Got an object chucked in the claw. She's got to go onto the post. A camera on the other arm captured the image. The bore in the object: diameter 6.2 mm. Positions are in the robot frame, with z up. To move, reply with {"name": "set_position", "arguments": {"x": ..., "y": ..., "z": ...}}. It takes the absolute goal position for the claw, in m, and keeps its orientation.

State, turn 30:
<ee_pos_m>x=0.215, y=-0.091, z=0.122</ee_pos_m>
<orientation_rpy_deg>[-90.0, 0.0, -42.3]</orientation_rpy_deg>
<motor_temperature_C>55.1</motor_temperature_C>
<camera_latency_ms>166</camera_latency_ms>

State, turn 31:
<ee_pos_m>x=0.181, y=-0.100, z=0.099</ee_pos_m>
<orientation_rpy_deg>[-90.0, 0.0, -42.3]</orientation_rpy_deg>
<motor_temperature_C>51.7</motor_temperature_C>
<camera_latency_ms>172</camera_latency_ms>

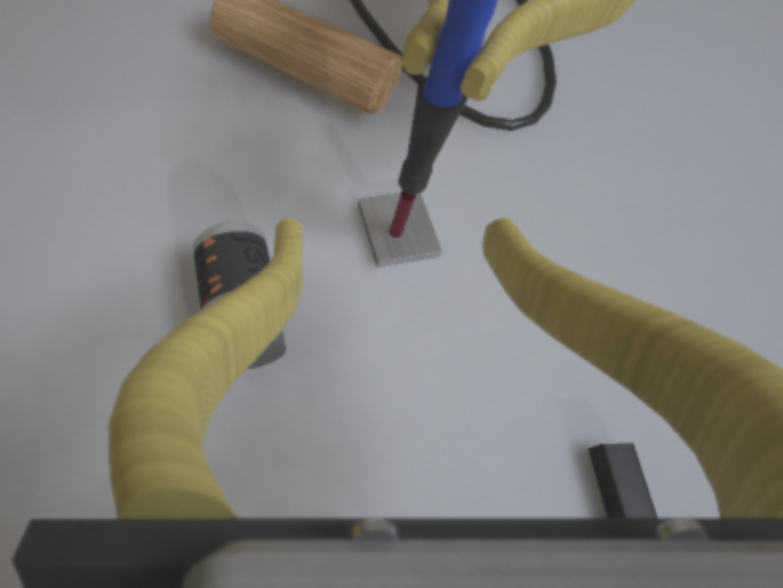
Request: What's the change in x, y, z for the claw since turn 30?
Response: x=-0.034, y=-0.009, z=-0.023
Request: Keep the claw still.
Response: {"name": "set_position", "arguments": {"x": 0.181, "y": -0.100, "z": 0.099}}
